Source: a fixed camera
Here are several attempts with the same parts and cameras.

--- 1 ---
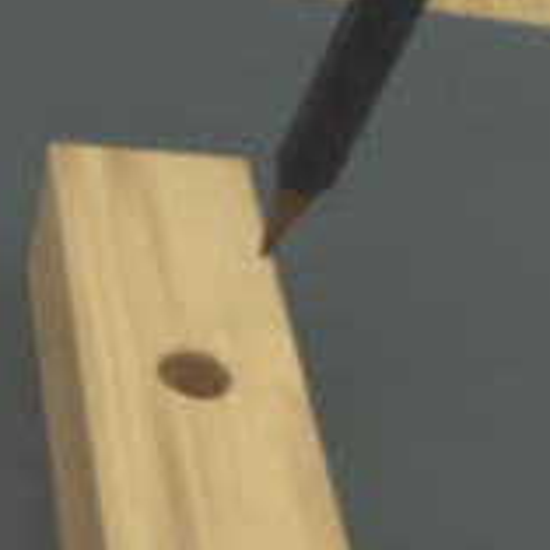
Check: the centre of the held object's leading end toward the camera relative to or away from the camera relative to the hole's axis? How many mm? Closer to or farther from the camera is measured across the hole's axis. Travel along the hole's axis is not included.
away, 2.8 mm
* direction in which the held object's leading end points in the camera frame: [-0.13, 0.66, 0.74]

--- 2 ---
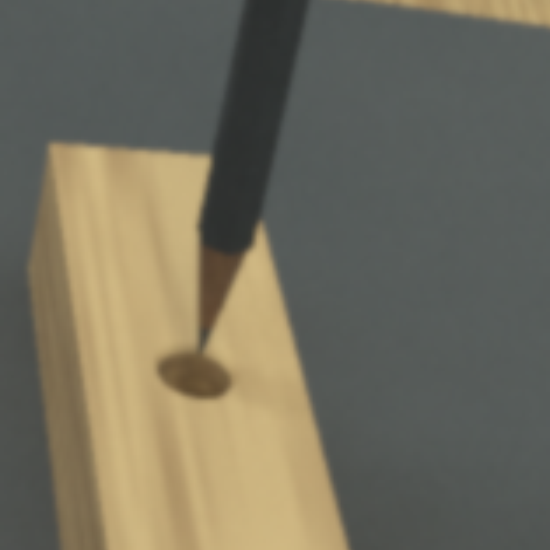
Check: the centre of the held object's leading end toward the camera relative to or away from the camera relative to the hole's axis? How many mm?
0.0 mm
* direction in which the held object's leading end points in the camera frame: [-0.09, 0.87, 0.48]

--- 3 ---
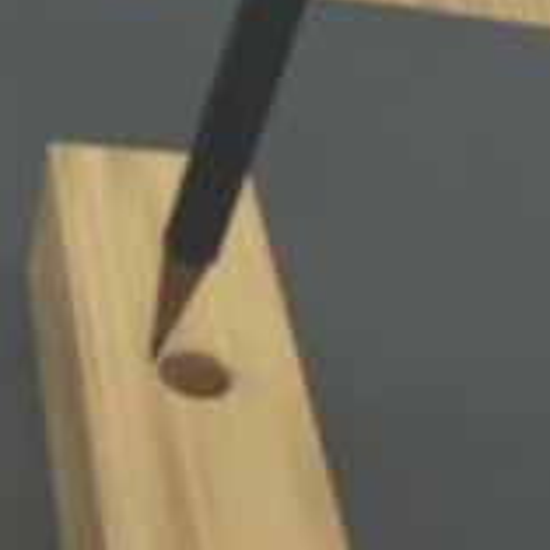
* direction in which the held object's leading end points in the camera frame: [-0.20, 0.87, 0.46]

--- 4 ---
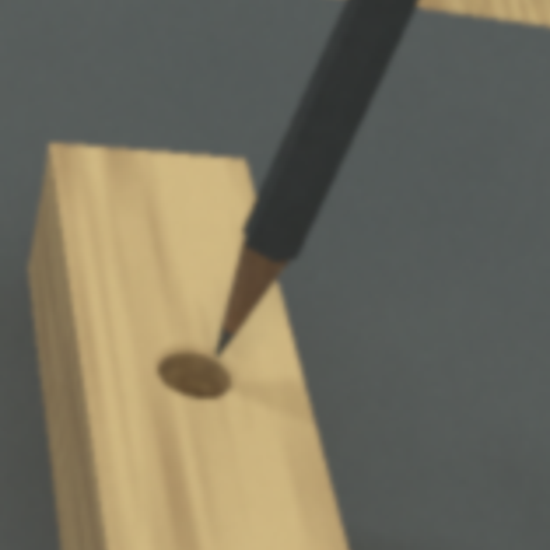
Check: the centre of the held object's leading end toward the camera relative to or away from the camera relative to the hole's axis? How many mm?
toward, 1.7 mm
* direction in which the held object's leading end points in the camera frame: [-0.27, 0.85, 0.46]

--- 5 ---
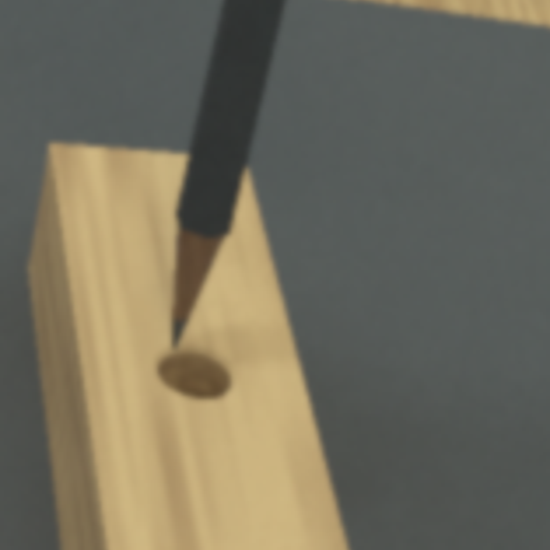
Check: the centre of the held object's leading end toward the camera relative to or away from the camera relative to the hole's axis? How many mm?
away, 4.3 mm
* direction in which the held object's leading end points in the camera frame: [-0.15, 0.93, 0.34]

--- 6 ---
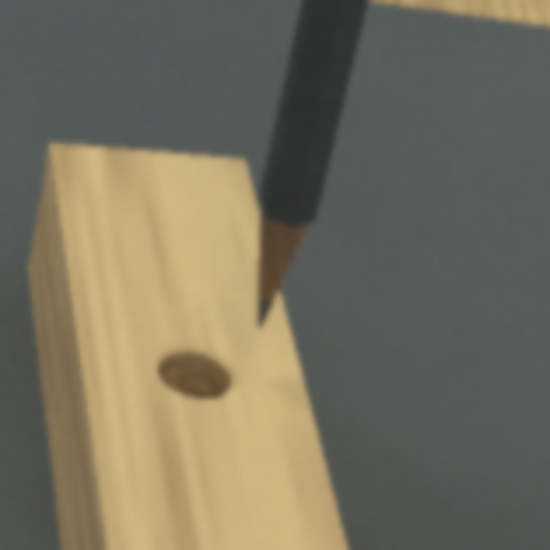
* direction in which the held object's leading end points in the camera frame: [-0.09, 0.87, 0.48]

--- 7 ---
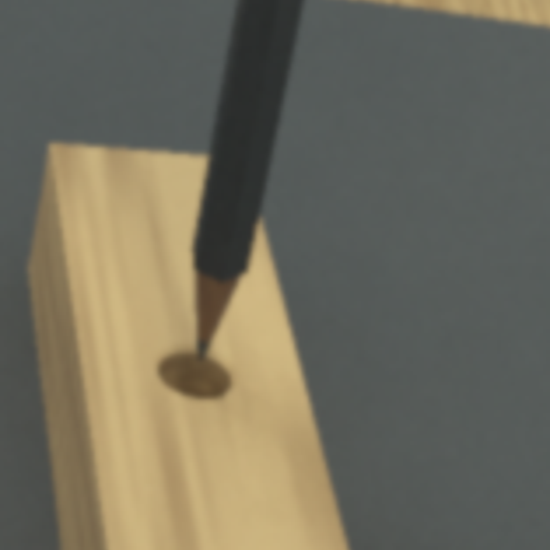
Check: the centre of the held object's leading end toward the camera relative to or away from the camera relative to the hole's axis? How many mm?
toward, 0.1 mm
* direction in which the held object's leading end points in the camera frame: [-0.03, 0.79, 0.61]

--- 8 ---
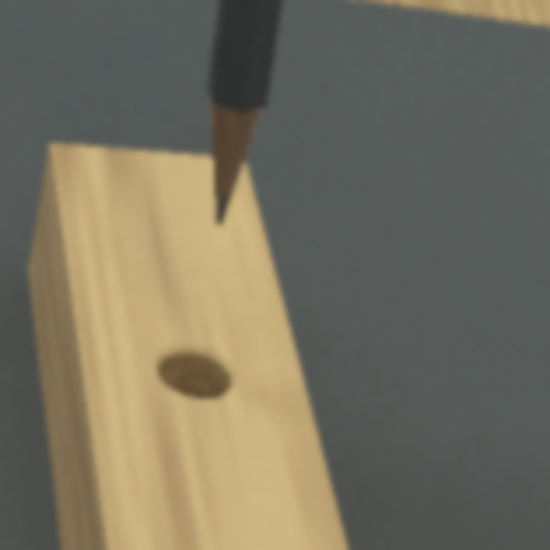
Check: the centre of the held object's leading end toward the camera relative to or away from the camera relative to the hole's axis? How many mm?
toward, 2.0 mm
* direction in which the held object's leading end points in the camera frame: [-0.04, 0.90, 0.44]
